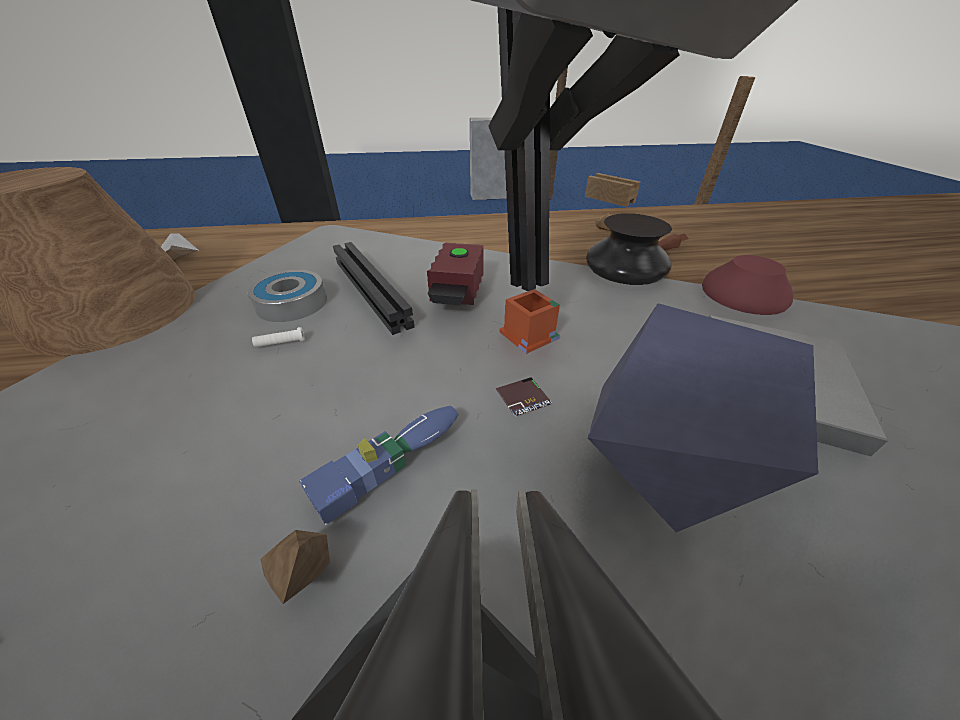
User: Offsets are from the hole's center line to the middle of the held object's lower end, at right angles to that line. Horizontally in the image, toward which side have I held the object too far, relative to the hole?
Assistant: The left.
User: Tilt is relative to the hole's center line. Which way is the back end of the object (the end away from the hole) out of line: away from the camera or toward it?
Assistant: Away from the camera
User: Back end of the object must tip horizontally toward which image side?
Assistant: Right
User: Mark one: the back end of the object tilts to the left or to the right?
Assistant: left
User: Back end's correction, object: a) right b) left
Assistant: a
